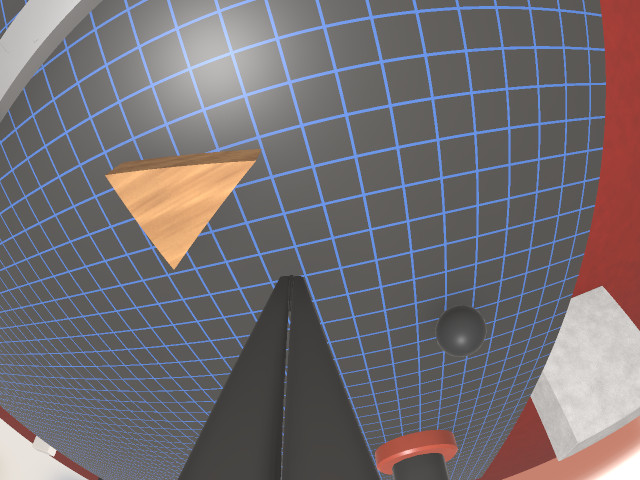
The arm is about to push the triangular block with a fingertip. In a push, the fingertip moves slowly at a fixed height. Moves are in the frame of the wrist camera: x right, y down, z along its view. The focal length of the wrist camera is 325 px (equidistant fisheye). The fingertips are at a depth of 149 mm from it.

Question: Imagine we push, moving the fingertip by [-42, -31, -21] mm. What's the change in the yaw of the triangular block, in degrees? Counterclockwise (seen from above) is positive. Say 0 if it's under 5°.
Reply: 0

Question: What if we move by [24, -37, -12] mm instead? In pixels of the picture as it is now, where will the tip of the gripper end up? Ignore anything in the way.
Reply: [346, 196]
